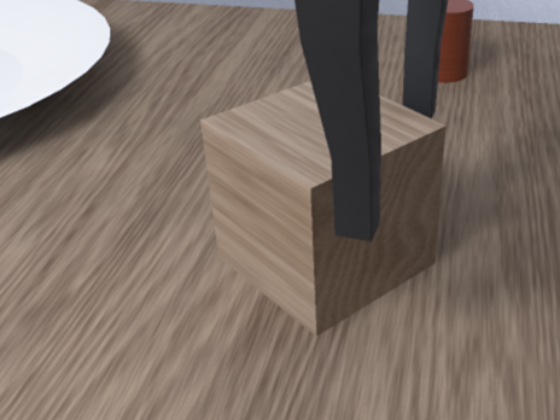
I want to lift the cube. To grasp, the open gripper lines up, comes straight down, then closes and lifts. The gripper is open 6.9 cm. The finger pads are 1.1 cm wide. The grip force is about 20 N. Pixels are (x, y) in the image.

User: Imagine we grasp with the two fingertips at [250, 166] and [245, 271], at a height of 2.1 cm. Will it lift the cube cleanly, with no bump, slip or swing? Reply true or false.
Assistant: false
